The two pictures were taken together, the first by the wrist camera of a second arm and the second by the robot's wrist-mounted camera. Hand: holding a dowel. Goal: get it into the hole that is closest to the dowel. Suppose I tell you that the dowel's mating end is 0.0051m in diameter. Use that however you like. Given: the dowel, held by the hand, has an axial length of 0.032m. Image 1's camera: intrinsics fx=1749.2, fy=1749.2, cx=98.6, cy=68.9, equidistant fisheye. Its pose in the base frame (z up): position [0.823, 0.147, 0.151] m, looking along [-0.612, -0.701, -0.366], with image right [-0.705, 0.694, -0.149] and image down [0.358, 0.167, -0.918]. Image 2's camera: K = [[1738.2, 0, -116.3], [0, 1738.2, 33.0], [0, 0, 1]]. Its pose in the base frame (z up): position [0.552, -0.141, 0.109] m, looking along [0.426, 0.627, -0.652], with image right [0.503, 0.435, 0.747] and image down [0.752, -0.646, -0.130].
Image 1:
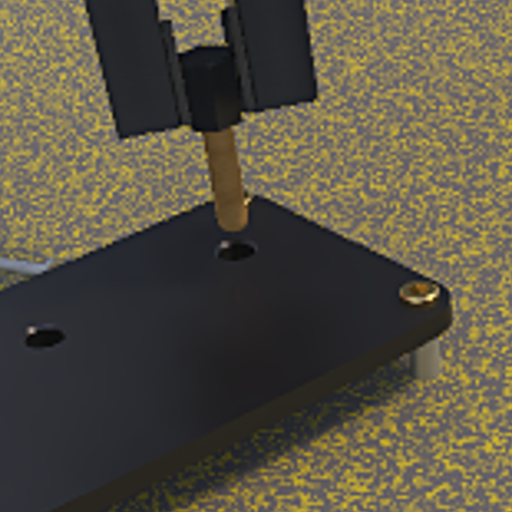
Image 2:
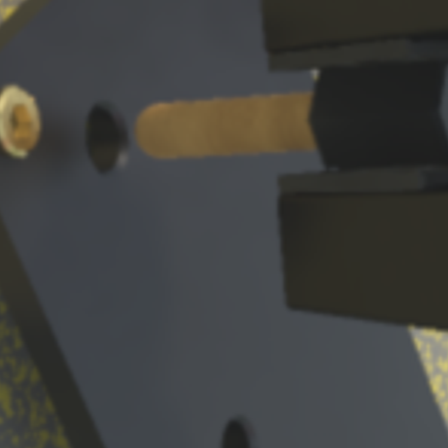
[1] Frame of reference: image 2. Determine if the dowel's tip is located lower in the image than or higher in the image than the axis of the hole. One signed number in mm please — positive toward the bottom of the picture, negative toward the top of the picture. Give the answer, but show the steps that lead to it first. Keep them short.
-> Leading end at [139, 132], hole at [107, 138]
Gap along the axis ≈ 3.7 mm
Pushed straight in, it lands at [107, 136]
Its miss has a component of 2.5 px toward the top of the picture
Scale that way ≈ 10.46 px/mm
Offset = 2.5 / 10.46 = 0.2 mm
Answer: -0.2
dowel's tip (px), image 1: [234, 230]
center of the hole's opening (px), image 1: [236, 249]
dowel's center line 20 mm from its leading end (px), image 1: [215, 120]
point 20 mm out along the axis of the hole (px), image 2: [295, 118]
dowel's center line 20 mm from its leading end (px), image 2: [333, 119]
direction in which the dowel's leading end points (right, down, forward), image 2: [-0.75, 0.09, 0.66]
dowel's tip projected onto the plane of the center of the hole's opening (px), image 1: [237, 249]
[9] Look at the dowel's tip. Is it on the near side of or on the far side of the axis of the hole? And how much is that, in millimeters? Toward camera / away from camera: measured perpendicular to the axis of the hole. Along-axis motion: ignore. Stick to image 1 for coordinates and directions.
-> 0.0 mm
